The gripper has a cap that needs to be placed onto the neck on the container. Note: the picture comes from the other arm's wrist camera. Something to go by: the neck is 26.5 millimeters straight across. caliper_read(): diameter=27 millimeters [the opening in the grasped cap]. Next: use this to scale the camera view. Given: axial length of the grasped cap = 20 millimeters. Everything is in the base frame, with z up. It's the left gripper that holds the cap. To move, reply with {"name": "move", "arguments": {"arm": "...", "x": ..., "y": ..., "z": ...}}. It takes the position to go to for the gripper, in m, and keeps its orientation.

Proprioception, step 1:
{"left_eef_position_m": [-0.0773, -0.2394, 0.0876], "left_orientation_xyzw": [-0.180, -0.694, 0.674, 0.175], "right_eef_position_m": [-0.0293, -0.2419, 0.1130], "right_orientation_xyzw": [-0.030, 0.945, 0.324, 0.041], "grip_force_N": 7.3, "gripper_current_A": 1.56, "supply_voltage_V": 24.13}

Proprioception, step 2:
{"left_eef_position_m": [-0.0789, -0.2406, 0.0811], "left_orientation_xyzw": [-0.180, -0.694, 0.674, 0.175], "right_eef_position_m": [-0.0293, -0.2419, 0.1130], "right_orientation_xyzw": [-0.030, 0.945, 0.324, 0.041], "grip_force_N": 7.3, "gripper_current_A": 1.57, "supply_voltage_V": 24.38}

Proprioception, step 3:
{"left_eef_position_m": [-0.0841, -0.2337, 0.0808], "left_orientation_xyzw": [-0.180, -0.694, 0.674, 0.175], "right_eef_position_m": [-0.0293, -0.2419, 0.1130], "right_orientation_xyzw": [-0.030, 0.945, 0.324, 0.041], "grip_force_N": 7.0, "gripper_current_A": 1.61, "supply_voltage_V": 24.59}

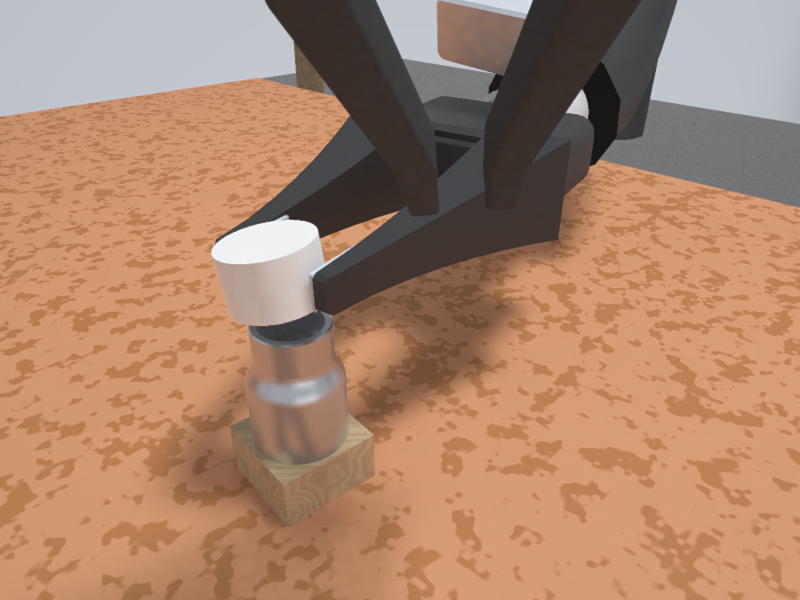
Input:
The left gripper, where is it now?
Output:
[-0.0841, -0.2337, 0.0808]
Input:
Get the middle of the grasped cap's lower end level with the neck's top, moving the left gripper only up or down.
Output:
{"name": "move", "arguments": {"arm": "left", "x": -0.0841, "y": -0.2337, "z": 0.0719}}
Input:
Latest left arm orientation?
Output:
[-0.180, -0.694, 0.674, 0.175]
